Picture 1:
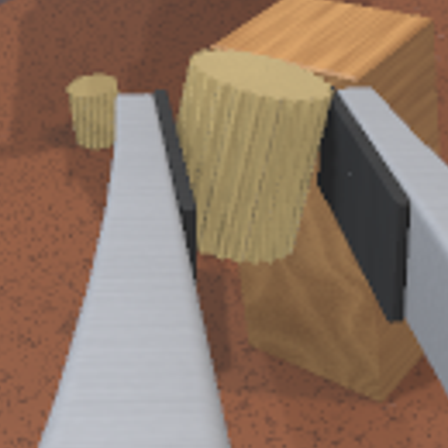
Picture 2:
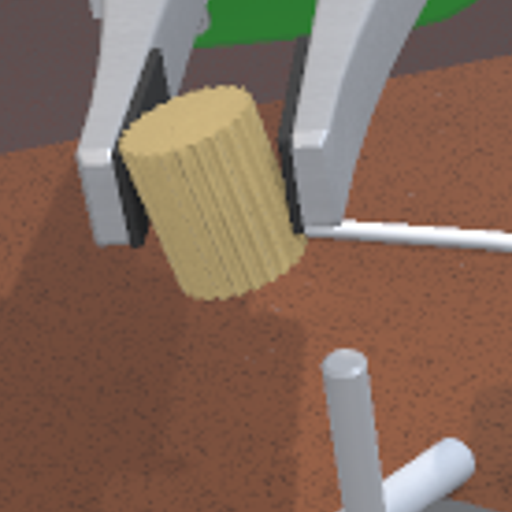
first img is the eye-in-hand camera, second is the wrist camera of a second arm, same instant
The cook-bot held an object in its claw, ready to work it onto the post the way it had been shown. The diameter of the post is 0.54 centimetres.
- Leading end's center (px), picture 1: (224, 228)
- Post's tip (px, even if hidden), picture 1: (142, 365)
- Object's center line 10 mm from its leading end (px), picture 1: (244, 146)
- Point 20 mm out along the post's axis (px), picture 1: (135, 193)
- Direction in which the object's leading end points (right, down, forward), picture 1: [-0.18, 0.95, 0.26]
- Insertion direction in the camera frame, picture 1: [0.05, 0.99, 0.13]
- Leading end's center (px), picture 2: (243, 262)
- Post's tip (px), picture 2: (343, 360)
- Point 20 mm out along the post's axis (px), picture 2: (324, 223)
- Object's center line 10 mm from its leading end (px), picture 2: (212, 186)
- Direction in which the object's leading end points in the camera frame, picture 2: [0.31, 0.80, 0.52]
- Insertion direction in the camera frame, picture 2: [0.10, 0.75, 0.65]
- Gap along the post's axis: 15.4 mm
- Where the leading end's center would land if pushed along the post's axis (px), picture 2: (262, 366)
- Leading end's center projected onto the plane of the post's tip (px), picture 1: (228, 360)
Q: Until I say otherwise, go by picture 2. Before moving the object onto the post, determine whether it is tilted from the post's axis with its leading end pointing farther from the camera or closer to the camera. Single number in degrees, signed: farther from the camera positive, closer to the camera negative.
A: -9
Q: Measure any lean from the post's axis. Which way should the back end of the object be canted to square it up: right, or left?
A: It should be canted right.
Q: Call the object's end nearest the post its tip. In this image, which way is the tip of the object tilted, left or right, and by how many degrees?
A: Right, 12 degrees
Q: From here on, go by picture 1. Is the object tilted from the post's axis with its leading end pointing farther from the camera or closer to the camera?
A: Farther
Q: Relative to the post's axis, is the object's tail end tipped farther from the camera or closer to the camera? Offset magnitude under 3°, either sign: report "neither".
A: Closer
